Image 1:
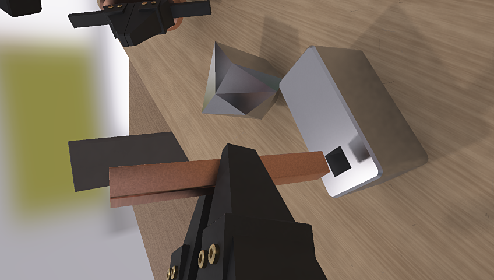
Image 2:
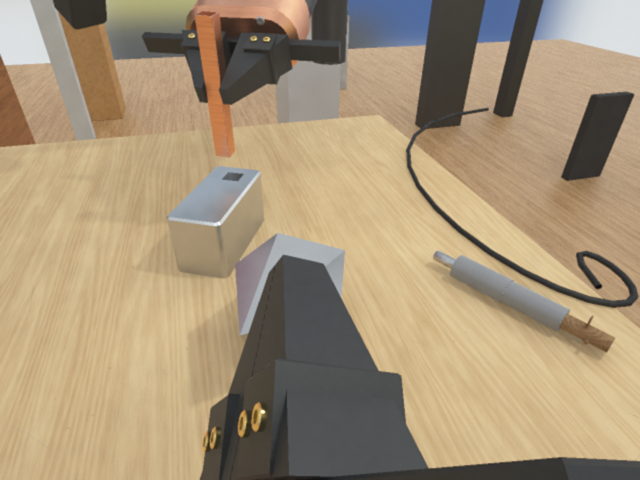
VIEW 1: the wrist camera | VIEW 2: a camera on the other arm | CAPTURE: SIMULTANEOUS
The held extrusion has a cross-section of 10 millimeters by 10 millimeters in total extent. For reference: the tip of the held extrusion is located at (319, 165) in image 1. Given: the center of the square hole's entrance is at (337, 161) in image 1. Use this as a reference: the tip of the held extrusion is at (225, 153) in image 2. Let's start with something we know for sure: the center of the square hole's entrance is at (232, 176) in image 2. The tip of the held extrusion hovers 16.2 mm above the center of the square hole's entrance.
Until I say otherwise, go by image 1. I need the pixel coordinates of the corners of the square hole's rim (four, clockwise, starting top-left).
(324, 156), (340, 145), (351, 167), (334, 177)
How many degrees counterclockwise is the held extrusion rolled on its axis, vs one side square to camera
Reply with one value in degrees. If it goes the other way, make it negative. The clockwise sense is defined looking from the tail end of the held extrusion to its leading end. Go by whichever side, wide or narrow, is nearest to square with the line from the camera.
19.2
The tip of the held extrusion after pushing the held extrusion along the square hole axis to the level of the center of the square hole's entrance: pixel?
(343, 160)
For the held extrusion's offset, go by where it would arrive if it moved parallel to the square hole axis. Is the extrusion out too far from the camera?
No
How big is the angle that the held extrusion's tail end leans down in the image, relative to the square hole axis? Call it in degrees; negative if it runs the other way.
-4.8
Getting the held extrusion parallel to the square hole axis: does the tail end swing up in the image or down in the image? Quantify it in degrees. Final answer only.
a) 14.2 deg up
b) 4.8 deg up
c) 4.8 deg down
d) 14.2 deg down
c
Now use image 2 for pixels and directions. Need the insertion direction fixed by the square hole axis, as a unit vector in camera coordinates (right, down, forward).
[-0.01, 0.82, 0.57]
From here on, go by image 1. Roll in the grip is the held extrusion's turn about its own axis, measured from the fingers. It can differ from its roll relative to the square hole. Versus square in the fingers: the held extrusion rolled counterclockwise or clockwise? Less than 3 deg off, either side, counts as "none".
none
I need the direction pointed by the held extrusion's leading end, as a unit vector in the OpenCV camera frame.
[0.89, -0.04, 0.46]
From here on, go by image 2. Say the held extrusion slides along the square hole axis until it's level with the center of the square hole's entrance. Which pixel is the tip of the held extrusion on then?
(228, 175)
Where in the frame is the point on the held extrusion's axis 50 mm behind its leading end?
(215, 75)
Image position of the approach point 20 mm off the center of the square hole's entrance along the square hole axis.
(229, 148)
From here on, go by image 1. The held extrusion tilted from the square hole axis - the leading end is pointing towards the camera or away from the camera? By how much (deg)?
towards, 3.8 deg
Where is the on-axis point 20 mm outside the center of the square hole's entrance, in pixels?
(307, 168)
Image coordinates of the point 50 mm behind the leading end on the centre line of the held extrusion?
(211, 177)
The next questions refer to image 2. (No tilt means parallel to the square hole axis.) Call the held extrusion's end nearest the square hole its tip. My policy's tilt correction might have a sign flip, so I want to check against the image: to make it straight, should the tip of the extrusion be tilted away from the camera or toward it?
The tip should be tilted toward the camera.
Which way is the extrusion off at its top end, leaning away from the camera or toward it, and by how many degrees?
Toward the camera, 6.1°
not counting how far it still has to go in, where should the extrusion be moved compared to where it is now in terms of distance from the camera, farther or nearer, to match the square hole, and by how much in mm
nearer, 2 mm
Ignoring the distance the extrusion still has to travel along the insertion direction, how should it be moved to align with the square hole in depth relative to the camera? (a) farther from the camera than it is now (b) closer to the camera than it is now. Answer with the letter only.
b
